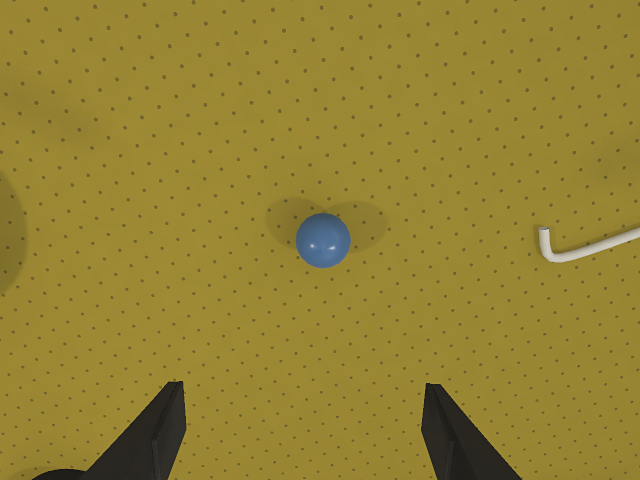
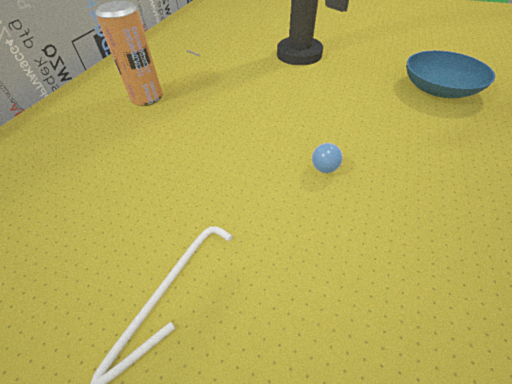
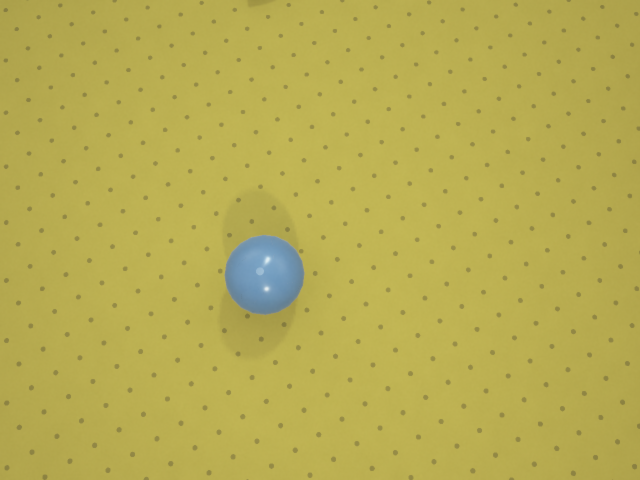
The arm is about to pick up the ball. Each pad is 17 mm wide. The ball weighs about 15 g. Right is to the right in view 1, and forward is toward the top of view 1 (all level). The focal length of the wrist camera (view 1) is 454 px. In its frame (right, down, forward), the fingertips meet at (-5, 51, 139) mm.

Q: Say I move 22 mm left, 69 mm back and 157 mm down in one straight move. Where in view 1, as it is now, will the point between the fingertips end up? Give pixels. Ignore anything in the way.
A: (275, 343)

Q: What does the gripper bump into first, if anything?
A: Nothing

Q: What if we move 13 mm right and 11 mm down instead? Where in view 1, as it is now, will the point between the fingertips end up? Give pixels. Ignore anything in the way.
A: (344, 383)

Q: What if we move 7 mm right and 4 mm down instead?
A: (328, 398)

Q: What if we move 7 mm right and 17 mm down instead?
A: (326, 373)

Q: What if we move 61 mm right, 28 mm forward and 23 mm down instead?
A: (484, 288)
